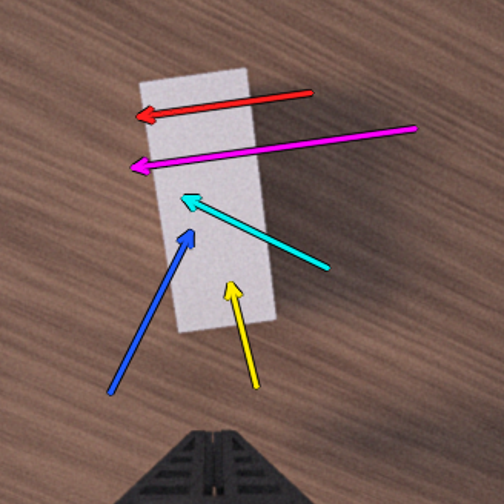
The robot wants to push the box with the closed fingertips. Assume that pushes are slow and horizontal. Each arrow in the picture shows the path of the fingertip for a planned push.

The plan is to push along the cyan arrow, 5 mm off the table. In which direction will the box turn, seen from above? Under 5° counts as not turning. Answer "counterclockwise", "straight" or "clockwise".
clockwise
